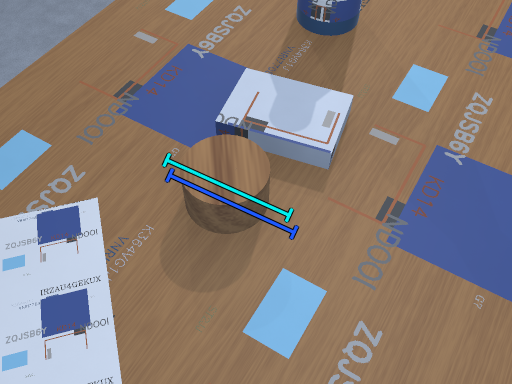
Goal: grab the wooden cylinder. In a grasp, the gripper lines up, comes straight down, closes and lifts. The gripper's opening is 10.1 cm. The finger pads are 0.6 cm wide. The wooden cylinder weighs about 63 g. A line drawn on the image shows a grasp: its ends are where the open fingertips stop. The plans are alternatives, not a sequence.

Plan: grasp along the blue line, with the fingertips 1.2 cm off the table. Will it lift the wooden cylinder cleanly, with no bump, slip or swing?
Yes.

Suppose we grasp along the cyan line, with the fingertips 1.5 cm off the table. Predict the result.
It's held firmly, and lifts cleanly.
